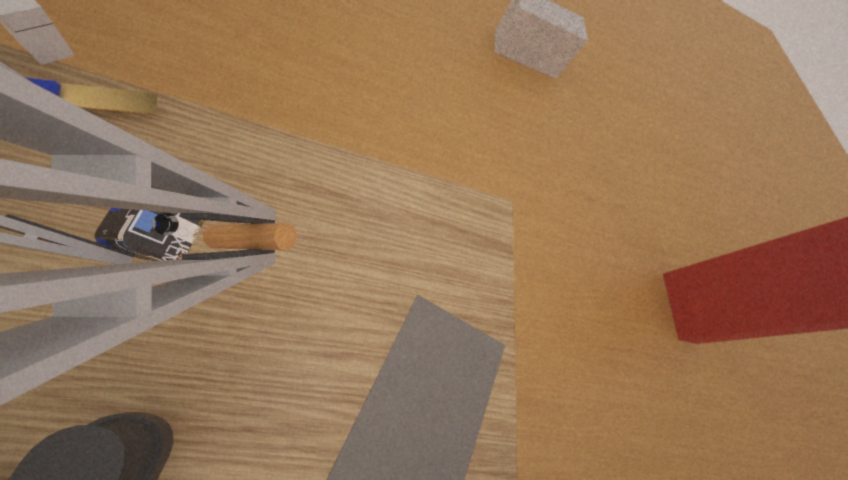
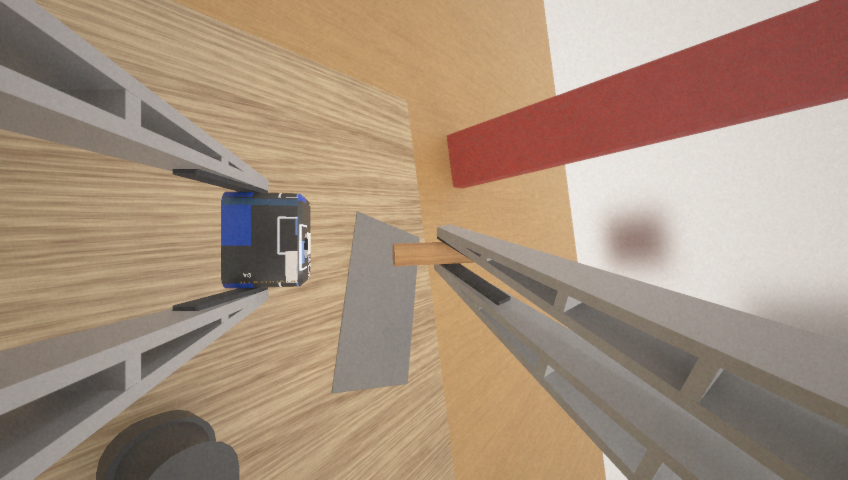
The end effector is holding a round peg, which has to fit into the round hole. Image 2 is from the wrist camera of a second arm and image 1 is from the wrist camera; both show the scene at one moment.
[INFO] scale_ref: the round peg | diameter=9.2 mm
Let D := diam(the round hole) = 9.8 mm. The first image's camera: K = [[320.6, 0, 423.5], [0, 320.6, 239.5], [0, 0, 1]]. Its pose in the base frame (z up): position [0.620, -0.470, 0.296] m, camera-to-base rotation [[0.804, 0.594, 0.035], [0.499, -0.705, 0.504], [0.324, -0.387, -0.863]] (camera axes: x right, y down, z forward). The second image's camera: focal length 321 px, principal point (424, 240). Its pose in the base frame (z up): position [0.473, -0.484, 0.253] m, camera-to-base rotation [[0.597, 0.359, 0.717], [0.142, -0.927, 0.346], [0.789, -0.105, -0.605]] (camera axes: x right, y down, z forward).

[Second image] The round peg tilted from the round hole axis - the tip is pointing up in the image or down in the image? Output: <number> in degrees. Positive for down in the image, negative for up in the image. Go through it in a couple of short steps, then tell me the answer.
Tip at (393, 254)
20 mm back along its center line: (442, 253)
If it were straight, that would be at (441, 254)
The difference has a component of 1.4 px up in the image
At about 2.42 px/mm, that's 1.4 / 2.42 = 0.6 mm
Its tail end leans asin(0.6 / 20) = 2° that way, so its tip points down in the image
=> 2

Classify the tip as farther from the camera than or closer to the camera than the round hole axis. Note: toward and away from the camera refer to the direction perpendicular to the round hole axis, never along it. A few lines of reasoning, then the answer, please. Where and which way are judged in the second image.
The second image: tip at (393, 254), round hole at (306, 245)
The first image: tip at (215, 236), round hole at (166, 223)
Let g be the gap along the axis, d the offset away from the second image's camera, and s the offset downward in the second image
s ≈ 3.7 mm
In the second image it looks 32.9 mm out along the axis: 0.99 g + 0.14 d = 32.9
In the first image it looks 14.7 mm out along the axis: 0.44 g + 0.8 d - 0.41 s = 14.7
Solving: g = 32.9 mm, d = 2.2 mm
=> farther

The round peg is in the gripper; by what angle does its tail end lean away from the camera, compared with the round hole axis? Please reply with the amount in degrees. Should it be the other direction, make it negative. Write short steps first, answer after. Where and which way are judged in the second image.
If it were straight, the round peg would be seen about 97° from end-on
It's seen about 96° from end-on
Its tail end leans 97 - 96 = 1° closer to the camera, so its tip points farther from the camera
=> -1

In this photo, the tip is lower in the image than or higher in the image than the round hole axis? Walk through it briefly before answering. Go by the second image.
Tip at (393, 254), round hole at (306, 245)
Gap along the axis ≈ 32.9 mm
Pushed straight in, it lands at (306, 255)
Its miss has a component of 9.8 px down in the image
Scale that way ≈ 2.67 px/mm
Offset = 9.8 / 2.67 = 3.7 mm
=> lower
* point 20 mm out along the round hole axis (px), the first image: (194, 224)
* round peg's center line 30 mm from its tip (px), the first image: (270, 236)
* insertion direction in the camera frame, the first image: [-0.91, -0.04, 0.42]
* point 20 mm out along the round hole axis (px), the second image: (360, 245)
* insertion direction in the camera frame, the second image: [-0.98, 0.00, -0.21]
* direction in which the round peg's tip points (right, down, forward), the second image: [-0.98, 0.03, -0.20]
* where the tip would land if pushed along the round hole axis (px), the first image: (166, 233)

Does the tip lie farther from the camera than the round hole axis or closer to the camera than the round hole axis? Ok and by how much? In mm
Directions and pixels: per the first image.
farther, 0.3 mm
